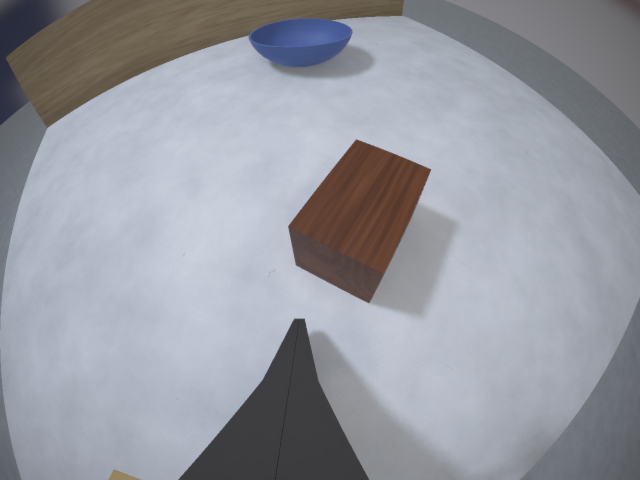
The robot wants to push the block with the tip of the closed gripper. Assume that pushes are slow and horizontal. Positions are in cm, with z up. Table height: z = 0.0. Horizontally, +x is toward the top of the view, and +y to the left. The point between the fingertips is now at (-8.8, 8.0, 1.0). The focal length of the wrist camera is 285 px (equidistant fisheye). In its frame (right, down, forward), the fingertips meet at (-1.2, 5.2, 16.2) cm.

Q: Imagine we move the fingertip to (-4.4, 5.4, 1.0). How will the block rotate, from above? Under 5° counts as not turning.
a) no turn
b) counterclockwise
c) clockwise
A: a

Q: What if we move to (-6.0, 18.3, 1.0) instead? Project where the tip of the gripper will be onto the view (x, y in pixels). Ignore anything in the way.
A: (158, 280)

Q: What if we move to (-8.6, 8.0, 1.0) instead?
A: (300, 324)

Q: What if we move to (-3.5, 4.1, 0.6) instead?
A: (360, 251)

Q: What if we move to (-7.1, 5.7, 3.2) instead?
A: (339, 286)
